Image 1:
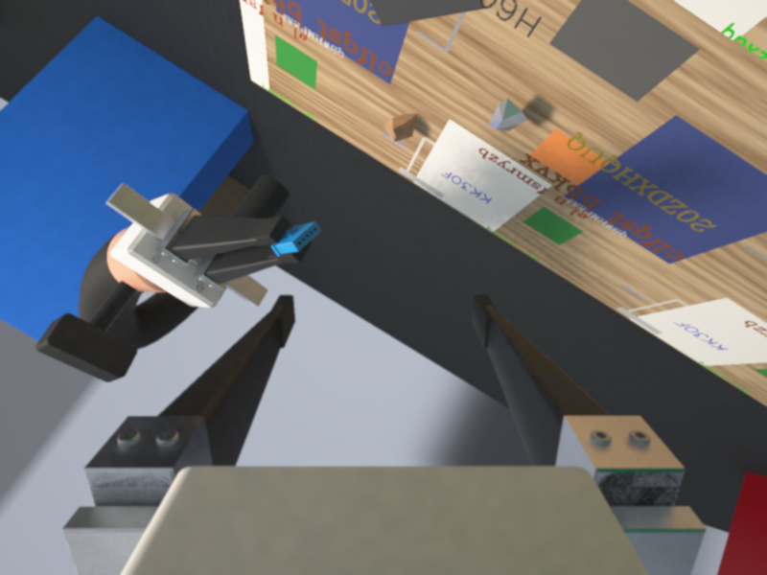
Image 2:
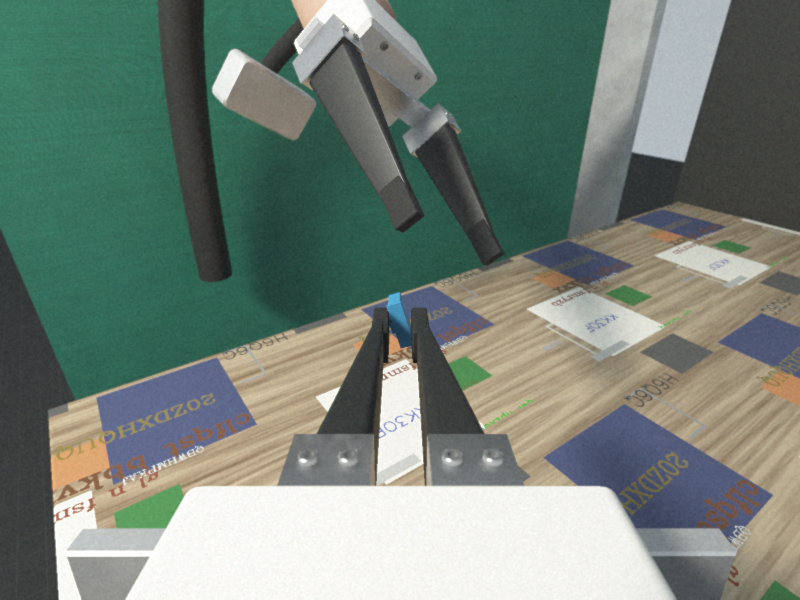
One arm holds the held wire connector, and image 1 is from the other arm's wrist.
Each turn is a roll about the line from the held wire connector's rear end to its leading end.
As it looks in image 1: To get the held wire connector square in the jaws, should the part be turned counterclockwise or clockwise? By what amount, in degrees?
18° counterclockwise
